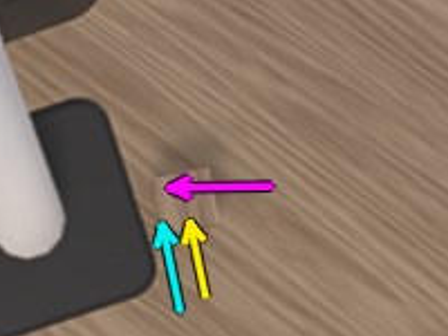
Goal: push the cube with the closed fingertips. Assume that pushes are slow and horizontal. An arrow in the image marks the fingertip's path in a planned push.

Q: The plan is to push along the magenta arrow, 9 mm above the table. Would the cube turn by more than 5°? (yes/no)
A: yes
